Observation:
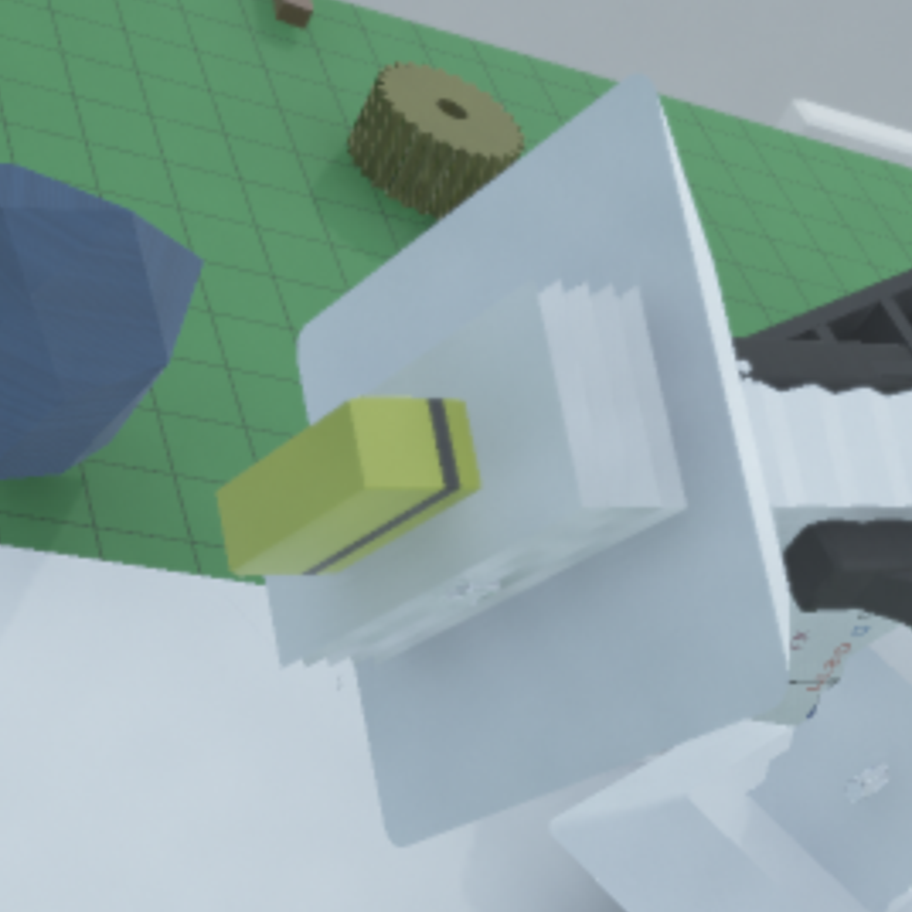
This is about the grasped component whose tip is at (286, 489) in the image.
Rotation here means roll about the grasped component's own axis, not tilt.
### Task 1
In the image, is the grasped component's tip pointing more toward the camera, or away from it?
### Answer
toward

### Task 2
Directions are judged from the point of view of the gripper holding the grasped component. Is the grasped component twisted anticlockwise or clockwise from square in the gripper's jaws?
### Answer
anticlockwise

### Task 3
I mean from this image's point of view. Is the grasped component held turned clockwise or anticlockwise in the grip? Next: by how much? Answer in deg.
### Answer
clockwise, 22.0°
